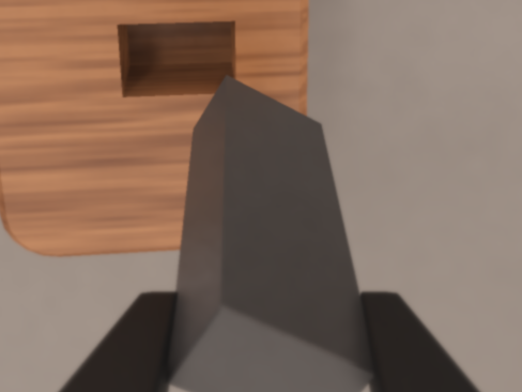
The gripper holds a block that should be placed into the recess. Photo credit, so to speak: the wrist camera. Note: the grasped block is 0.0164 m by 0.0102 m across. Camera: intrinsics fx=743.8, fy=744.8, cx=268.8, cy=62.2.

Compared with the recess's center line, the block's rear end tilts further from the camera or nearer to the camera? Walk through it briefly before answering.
Leading end at (257, 125)
30 mm back along its center line: (264, 250)
If it were straight, that would be at (279, 236)
The difference has a component of 12.6 px further from the camera
At about 7.55 px/mm, that's 12.6 / 7.55 = 1.7 mm
Its rear end leans asin(1.7 / 30) = 3° that way, so its leading end points nearer to the camera
So: further
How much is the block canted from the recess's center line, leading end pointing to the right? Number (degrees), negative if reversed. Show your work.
Leading end at (257, 125)
30 mm back along its center line: (264, 250)
If it were straight, that would be at (279, 236)
The difference has a component of 15.6 px to the left
At about 8.8 px/mm, that's 15.6 / 8.8 = 1.8 mm
Its rear end leans asin(1.8 / 30) = 3° that way, so its leading end points to the right
So: +3
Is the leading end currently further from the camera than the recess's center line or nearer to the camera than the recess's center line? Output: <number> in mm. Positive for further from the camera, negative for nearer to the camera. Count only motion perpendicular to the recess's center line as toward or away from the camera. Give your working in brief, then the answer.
Leading end at (257, 125), recess at (178, 59)
Gap along the axis ≈ 12.4 mm
Pushed straight in, it lands at (251, 94)
Its miss has a component of 40.9 px further from the camera
Scale that way ≈ 5.69 px/mm
Offset = 40.9 / 5.69 = 7.2 mm
So: +7.2
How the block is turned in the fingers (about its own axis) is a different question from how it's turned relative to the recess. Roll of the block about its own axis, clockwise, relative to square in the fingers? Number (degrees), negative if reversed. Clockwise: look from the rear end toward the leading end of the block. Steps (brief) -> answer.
Across its leading end, its midline runs from (209, 101) to (303, 148)
Square in the fingers, that would run from (202, 126) to (311, 124)
So it's rolled about 31° clockwise
So: +31
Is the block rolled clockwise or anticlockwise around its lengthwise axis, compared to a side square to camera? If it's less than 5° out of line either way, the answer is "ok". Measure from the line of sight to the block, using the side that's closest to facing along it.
clockwise
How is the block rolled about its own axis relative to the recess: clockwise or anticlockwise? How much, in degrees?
30° clockwise
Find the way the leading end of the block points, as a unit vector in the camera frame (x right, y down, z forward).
[-0.04, -0.39, 0.92]
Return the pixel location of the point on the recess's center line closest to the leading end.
(176, 87)
